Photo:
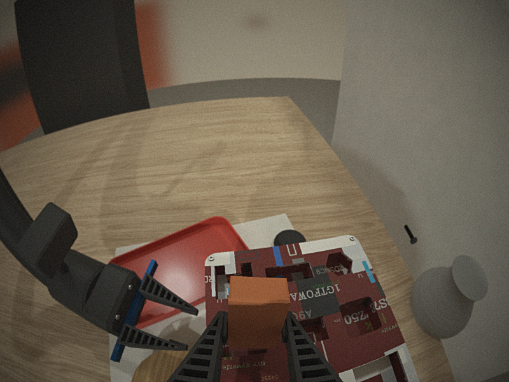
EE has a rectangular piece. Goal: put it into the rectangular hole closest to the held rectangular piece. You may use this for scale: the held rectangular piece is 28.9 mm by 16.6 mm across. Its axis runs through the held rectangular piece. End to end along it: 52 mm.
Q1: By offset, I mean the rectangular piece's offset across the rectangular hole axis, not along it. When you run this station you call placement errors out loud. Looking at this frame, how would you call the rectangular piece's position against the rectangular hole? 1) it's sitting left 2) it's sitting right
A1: 2
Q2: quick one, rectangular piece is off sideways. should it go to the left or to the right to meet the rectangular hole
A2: to the left
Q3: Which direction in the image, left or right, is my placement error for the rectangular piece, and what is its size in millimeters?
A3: Right, 7.5 mm
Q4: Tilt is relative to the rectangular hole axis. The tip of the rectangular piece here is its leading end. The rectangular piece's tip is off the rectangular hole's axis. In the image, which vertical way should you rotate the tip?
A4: Up
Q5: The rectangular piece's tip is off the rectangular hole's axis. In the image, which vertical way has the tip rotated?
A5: Down
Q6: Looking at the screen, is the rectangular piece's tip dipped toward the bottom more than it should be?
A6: Yes
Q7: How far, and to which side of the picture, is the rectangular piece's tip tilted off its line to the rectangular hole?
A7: 5.4° to the left
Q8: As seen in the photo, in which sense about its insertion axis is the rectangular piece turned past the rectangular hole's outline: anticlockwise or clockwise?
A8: clockwise
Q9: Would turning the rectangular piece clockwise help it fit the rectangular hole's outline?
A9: No.
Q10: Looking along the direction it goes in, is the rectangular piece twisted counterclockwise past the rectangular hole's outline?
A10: No.
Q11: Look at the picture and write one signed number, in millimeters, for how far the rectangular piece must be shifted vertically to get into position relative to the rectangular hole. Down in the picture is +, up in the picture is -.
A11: +1.3 mm
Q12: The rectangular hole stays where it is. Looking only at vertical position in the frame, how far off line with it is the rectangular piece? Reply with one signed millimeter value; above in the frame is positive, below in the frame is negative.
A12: +1.3 mm
